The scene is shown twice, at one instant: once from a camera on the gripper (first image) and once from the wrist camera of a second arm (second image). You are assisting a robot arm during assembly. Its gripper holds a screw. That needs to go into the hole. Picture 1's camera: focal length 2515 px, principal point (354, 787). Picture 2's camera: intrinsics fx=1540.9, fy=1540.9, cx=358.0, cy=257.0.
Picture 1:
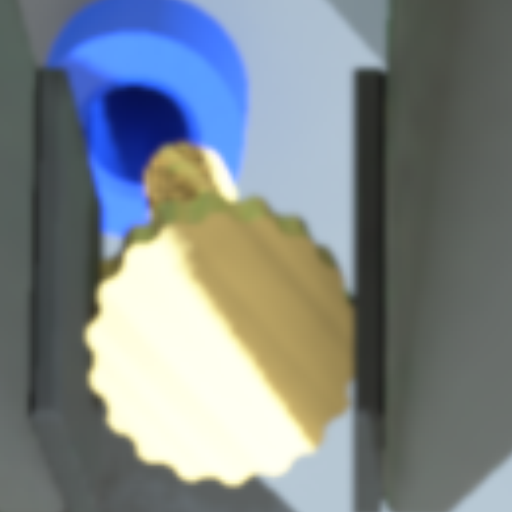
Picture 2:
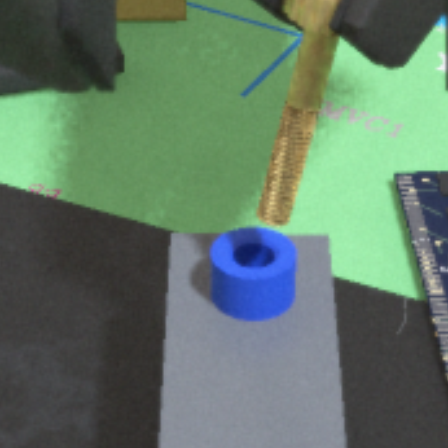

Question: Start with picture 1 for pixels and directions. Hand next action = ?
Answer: Tilt the screw's back end 4.0° to the left and 11.5° further from the camera, pivoting on its tip. Move the screw 3.9 mm to the left and 1.0 mm further from the camera. Then guide it straight in.
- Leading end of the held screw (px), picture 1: (186, 185)
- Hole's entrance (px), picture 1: (137, 138)
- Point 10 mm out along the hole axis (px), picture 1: (126, 191)
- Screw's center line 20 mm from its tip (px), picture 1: (201, 248)
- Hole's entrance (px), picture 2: (253, 252)
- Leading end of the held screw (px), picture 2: (272, 217)
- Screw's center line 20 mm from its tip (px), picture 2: (299, 117)
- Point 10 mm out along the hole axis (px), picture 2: (254, 206)
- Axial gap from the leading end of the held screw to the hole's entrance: 9.4 mm
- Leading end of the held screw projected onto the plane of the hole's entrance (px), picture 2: (271, 261)
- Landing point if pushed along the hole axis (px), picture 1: (193, 135)
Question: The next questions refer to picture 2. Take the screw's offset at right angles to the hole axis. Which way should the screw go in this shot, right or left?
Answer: It should go left.
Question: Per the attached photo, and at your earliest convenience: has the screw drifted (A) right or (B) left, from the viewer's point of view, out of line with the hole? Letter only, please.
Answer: A
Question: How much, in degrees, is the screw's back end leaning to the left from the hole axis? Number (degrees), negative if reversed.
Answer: -11.4
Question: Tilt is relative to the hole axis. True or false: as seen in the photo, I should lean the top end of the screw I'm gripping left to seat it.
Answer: True
